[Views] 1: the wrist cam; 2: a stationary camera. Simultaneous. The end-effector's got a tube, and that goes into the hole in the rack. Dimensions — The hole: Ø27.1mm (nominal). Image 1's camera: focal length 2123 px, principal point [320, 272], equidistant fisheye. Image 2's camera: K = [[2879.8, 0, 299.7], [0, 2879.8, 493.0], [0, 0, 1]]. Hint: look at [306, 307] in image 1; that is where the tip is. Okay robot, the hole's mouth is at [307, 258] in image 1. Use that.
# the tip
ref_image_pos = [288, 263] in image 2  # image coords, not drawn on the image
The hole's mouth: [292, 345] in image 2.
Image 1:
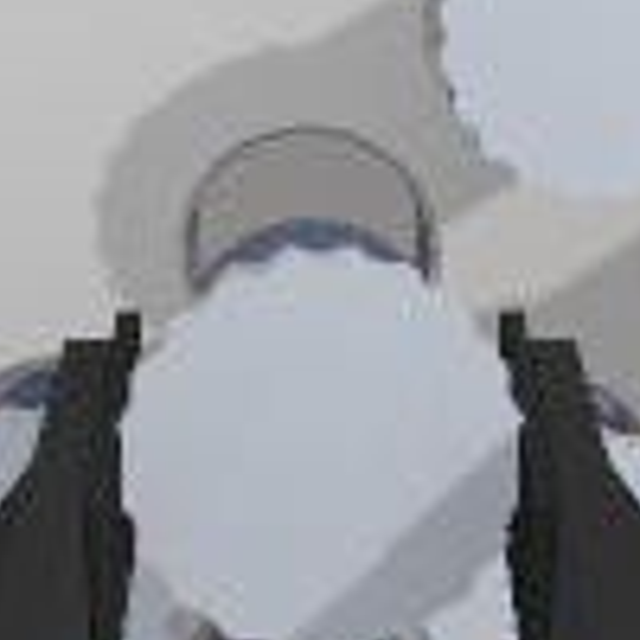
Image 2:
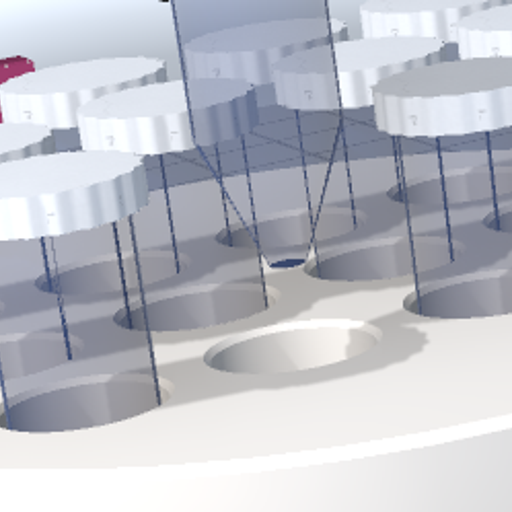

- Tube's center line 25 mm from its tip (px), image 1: [311, 354]
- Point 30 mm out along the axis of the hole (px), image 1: [307, 300]
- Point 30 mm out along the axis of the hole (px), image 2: [266, 163]
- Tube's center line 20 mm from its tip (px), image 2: [270, 140]
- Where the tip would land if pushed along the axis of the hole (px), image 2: [298, 339]
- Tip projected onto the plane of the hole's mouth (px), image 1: [306, 289]
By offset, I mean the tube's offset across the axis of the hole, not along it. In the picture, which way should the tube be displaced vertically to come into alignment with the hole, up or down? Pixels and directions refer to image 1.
Up
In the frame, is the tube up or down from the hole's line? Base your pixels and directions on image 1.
It's down from the line in the frame.
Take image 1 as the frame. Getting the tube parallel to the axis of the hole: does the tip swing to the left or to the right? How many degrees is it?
1° right
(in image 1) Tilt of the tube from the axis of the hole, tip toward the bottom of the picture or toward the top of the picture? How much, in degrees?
1° up
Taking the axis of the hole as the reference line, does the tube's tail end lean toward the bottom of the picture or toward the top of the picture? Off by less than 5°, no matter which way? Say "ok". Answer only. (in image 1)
ok
